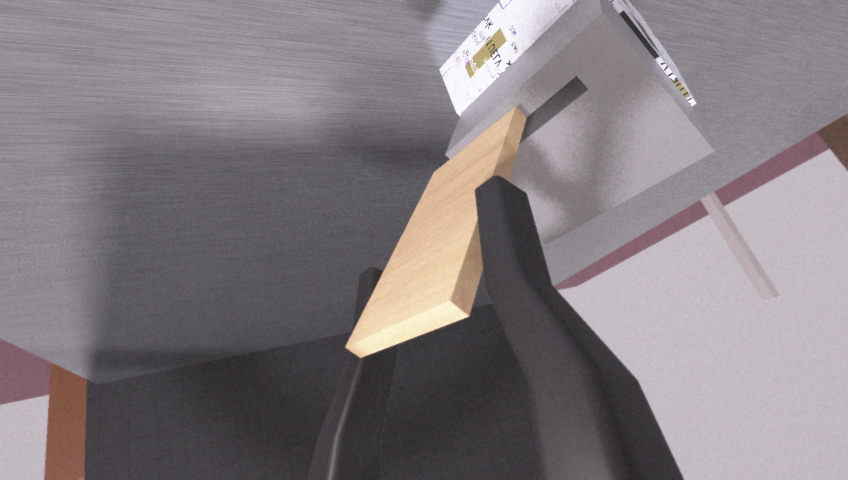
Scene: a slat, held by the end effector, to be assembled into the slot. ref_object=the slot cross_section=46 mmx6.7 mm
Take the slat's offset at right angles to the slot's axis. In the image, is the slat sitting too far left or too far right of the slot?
Left
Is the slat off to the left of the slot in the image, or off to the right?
It's off to the left.
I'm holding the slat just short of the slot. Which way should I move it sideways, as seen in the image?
Right.
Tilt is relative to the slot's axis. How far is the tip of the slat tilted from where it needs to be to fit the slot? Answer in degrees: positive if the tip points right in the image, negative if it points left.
+4°
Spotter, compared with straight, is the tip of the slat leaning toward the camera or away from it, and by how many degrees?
Toward the camera, 3°
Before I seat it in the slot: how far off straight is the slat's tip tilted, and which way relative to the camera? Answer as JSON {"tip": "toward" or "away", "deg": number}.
{"tip": "toward", "deg": 3}
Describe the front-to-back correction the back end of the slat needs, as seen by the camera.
Leaning toward the camera
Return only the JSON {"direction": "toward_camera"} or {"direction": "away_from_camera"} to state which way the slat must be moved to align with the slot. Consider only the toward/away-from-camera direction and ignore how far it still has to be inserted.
{"direction": "toward_camera"}
